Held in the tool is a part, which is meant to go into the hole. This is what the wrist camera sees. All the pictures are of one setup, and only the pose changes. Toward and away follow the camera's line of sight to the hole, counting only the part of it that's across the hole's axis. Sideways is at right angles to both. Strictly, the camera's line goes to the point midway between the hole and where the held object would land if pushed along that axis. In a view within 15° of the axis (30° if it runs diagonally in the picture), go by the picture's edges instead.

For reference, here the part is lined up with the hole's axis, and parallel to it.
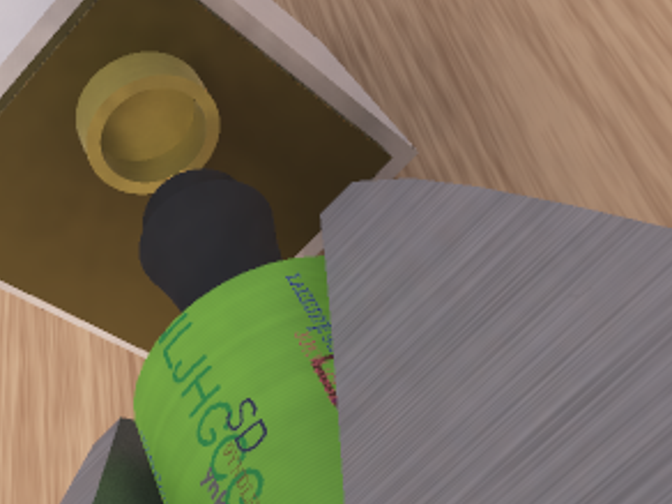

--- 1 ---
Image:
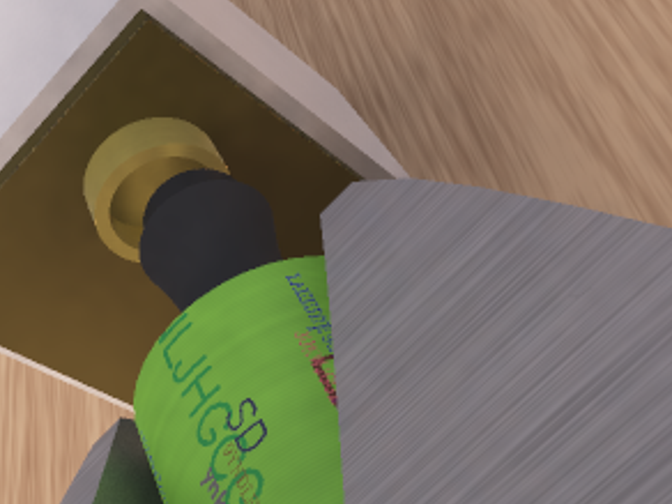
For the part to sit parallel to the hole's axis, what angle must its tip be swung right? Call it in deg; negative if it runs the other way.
0

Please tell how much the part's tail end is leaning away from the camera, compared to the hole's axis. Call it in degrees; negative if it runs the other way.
1

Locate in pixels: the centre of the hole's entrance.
(165, 205)

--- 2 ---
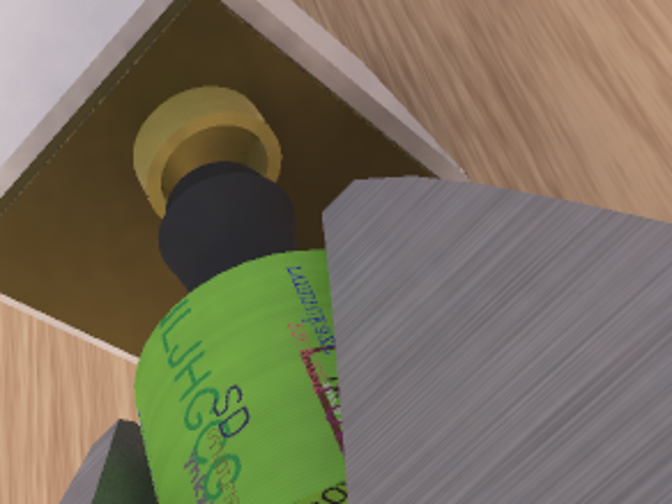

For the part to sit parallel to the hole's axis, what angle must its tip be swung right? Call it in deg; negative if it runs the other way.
-5

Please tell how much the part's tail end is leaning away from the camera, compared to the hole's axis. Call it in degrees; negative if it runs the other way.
-3

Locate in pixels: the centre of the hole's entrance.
(215, 173)

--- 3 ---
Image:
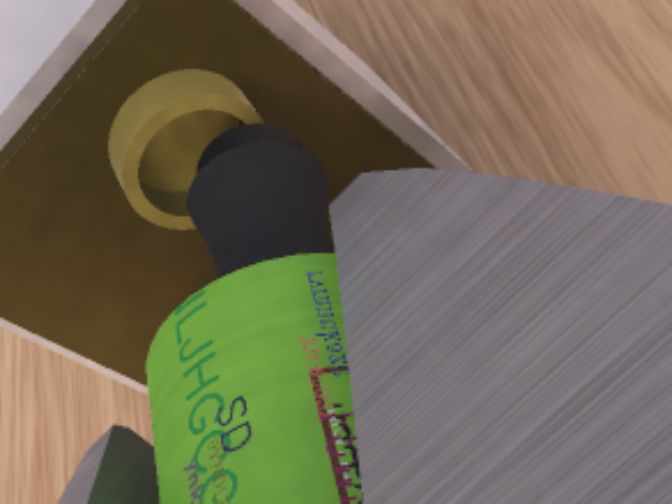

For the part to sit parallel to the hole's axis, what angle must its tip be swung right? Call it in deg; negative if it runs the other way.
-14

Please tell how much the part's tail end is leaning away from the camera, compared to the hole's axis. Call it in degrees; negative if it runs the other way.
3

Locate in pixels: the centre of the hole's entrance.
(198, 164)

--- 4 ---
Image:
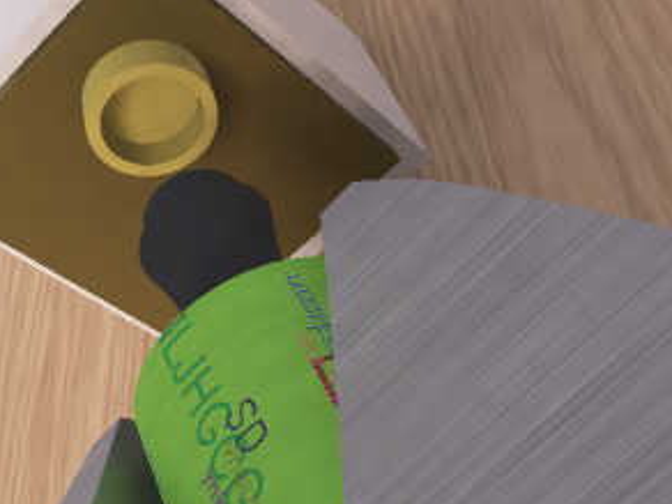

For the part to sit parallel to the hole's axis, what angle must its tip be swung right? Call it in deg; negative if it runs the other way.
8

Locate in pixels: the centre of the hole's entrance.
(152, 122)

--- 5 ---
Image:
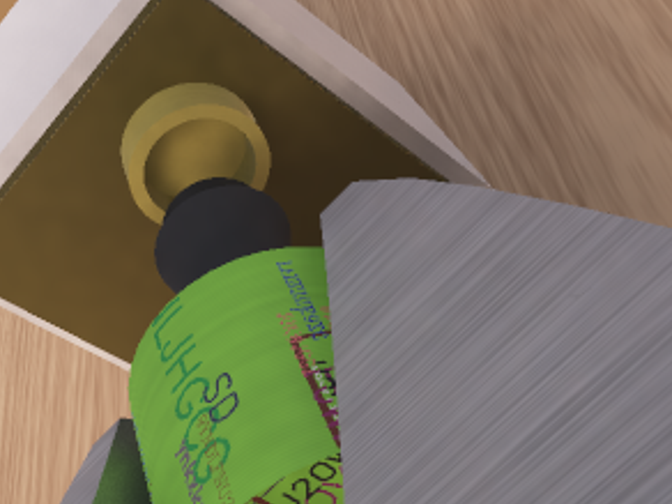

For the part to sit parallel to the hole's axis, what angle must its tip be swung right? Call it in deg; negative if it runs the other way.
0

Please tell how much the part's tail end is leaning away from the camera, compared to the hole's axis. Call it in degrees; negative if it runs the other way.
0

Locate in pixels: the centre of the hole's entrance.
(200, 170)
